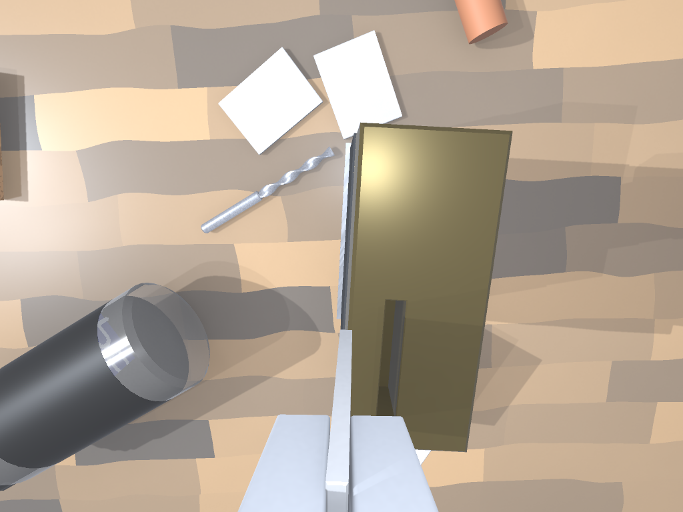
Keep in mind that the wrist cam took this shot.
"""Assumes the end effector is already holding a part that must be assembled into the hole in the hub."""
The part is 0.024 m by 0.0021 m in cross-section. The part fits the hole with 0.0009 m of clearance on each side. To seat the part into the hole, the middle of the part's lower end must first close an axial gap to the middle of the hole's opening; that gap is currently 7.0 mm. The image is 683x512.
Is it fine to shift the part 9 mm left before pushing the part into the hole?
Not yet. That move goes the wrong way. Swing the part's rear end 2° right, pivoting on its leading end. Twist it 2° clockwise, as seen from its rear end. Move the part 9 mm right. Then push it straight in.
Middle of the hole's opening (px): [390, 362]
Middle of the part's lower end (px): [345, 390]
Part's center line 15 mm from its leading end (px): [342, 453]
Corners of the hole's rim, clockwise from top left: [386, 300], [406, 301], [395, 421], [376, 420]
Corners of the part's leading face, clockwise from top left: [340, 329], [352, 329], [349, 446], [338, 446]
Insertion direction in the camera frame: [0.01, -0.21, 0.98]
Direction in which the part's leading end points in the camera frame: [0.04, -0.25, 0.97]
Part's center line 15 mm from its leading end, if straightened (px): [345, 449]
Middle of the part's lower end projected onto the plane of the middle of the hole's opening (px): [345, 370]
